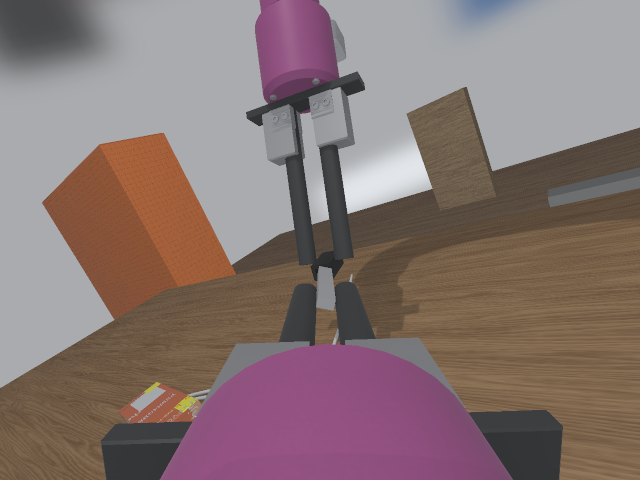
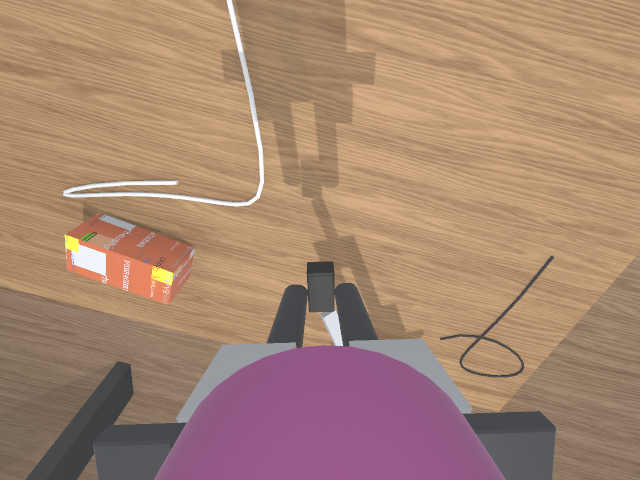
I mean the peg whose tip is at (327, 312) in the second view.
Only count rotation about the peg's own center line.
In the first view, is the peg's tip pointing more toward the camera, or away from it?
Away

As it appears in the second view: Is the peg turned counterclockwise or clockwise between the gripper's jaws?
Counterclockwise

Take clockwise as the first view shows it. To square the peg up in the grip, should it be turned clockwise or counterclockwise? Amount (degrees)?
Counterclockwise, 13°

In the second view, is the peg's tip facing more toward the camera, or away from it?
Toward
